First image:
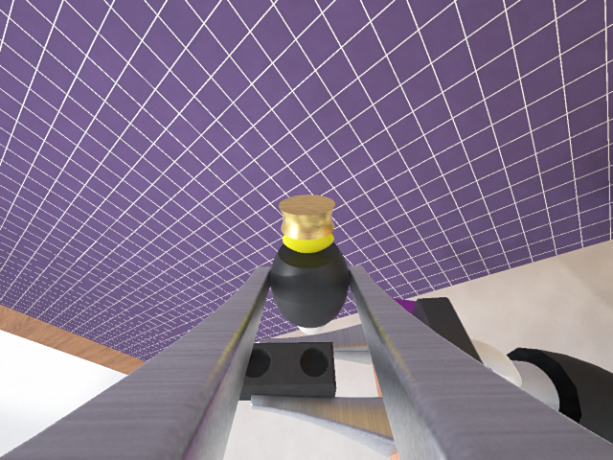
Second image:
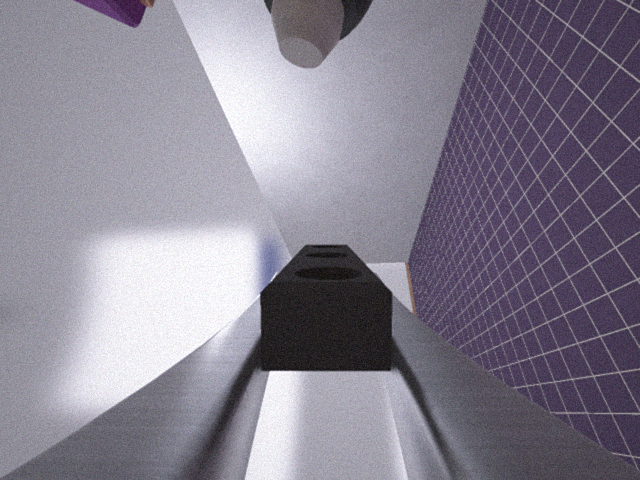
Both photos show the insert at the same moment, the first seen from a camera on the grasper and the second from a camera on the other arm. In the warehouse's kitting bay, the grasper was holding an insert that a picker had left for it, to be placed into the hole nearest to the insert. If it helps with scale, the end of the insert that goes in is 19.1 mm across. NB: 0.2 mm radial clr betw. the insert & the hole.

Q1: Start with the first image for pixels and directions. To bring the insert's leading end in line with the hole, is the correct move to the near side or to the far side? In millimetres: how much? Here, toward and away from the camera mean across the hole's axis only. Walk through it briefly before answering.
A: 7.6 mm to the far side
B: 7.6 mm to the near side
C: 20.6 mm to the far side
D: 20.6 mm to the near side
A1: The first image: tip at [311, 324], hole at [314, 361]
The second image: tip at [301, 54], hole at [329, 272]
Let g be the gap along the axis, d the offset away from the first image's camera, and s the offset to the right in the first image
s ≈ -1.9 mm
In the first image it looks 16.4 mm out along the axis: 0.39 g + 0.92 d + 0.01 s = 16.4
In the second image it looks 59.2 mm out along the axis: 0.98 g - 0.19 s = 59.2
Solving: g = 60.0 mm, d = -7.6 mm
So: A

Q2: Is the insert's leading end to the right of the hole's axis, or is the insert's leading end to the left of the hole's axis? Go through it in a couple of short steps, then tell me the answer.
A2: Tip at [311, 324], hole at [314, 361]
Gap along the axis ≈ 59.9 mm
Pushed straight in, it lands at [311, 373]
Its miss has a component of 2.8 px left
Scale that way ≈ 1.49 px/mm
Offset = 2.8 / 1.49 = 1.9 mm
So: left

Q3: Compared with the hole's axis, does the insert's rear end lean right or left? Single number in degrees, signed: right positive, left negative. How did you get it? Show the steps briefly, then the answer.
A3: Tip at [311, 324]
50 mm back along its center line: [308, 237]
If it were straight, that would be at [311, 253]
The difference has a component of 3.4 px left
At about 2.54 px/mm, that's 3.4 / 2.54 = 1.3 mm
Its rear end leans asin(1.3 / 50) = 1° that way, so its tip points right
So: -1

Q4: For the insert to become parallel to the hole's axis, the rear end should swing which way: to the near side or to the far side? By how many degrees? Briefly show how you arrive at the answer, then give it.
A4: If it were straight, the insert would be seen about 30° from end-on
It's seen about 42° from end-on
Its rear end leans 42 - 30 = 12° to the far side, so its tip points to the near side
So: 12° to the near side

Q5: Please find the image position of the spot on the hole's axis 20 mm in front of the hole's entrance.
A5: [314, 347]

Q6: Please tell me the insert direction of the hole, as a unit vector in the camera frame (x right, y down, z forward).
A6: [0.00, 0.77, 0.63]

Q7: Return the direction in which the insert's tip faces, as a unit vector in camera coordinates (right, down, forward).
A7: [0.02, 0.88, 0.47]

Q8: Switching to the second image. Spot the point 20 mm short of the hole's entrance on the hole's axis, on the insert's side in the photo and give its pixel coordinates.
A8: [329, 201]

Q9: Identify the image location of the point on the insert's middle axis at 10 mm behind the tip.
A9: [308, 16]

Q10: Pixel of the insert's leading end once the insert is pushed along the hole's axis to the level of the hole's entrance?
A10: [302, 270]
